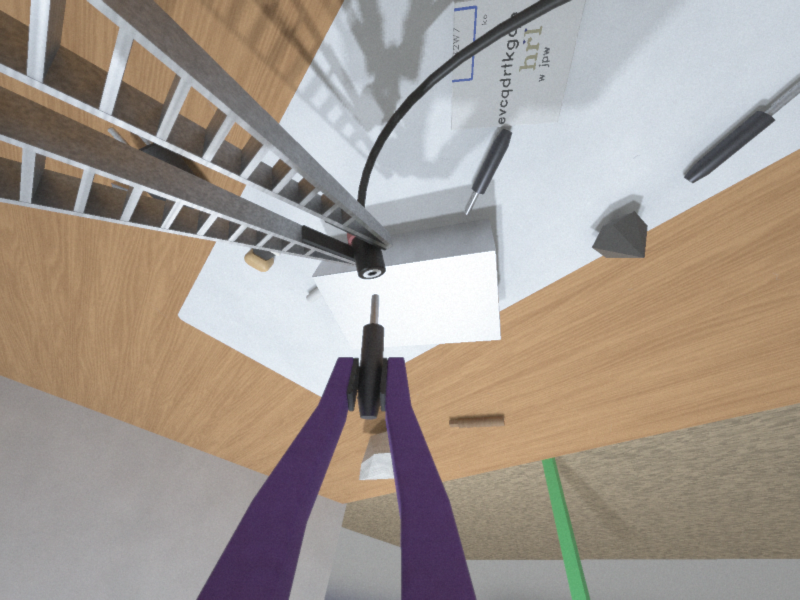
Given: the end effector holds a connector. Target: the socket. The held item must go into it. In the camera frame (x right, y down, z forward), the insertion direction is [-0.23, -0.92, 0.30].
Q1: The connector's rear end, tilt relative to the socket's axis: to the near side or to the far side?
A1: Near side
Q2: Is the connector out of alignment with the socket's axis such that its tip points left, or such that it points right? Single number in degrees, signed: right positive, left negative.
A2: 13
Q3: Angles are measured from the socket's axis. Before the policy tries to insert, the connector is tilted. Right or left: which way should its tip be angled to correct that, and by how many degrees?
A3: Left, 13 degrees
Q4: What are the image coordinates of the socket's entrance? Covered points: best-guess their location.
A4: (372, 273)
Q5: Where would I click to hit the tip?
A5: (375, 295)
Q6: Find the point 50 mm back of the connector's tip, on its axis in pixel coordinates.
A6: (369, 402)
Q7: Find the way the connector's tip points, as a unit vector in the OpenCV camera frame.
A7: [0.00, -0.83, 0.56]
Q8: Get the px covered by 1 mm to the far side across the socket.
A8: 0.8
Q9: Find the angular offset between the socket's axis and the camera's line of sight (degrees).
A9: 66°
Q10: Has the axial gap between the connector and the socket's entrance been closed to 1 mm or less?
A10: No
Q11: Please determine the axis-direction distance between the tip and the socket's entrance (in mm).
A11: 12.3 mm
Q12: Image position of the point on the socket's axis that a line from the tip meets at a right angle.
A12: (377, 296)
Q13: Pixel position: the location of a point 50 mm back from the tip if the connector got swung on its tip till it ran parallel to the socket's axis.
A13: (399, 402)
